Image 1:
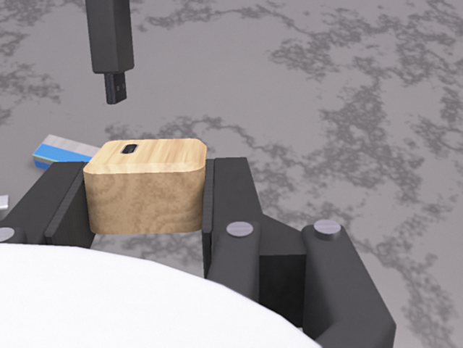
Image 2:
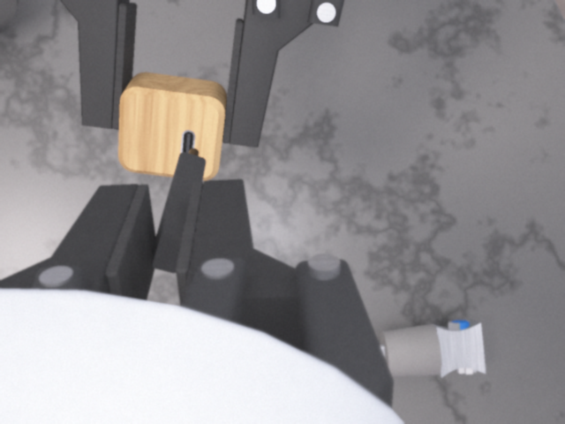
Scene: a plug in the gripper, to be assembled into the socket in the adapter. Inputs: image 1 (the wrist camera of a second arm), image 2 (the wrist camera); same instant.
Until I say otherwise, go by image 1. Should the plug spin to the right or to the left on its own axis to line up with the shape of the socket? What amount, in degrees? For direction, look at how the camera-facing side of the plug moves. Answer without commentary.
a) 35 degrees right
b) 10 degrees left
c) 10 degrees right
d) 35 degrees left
c

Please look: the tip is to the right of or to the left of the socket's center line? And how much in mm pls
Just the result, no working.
1.9 mm left

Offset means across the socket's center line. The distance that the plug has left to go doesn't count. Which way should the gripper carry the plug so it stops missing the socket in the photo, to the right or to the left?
It should carry it to the right.

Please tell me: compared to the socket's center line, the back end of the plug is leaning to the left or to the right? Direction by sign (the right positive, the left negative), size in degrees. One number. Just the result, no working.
0

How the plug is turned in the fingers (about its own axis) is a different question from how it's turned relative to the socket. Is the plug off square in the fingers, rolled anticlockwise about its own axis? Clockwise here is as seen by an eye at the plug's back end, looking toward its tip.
No
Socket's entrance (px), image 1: [129, 148]
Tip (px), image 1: [117, 101]
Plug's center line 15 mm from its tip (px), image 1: [111, 34]
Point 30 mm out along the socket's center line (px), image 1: [118, 18]
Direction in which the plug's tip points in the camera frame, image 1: [0.02, 0.95, 0.31]
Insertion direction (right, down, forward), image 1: [0.02, 0.95, 0.31]
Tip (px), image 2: [190, 162]
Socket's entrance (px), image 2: [187, 146]
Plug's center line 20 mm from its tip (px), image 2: [182, 198]
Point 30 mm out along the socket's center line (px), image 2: [174, 196]
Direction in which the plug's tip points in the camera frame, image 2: [-0.03, -0.46, 0.89]
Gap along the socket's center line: 11.6 mm
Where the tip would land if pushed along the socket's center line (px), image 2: [194, 145]
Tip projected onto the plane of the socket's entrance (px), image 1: [121, 149]
